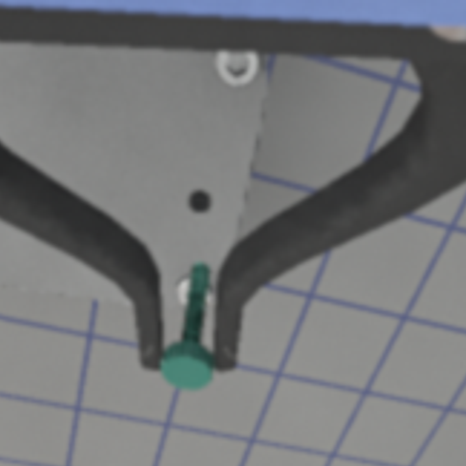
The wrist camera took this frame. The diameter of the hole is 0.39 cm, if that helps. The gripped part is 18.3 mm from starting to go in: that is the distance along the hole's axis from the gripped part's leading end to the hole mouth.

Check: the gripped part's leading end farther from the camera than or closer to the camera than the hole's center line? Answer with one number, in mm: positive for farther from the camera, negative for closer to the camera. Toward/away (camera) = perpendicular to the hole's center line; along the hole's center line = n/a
-0.2
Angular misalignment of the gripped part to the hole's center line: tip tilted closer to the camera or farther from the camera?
closer
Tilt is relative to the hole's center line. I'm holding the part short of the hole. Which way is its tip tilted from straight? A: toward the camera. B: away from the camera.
A
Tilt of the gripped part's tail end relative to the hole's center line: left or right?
left
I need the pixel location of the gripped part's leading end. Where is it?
(201, 269)
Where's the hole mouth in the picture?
(199, 202)
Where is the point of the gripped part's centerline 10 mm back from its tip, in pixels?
(193, 322)
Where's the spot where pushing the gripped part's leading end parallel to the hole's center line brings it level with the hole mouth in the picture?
(200, 200)
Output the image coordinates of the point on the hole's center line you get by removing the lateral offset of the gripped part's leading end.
(200, 270)
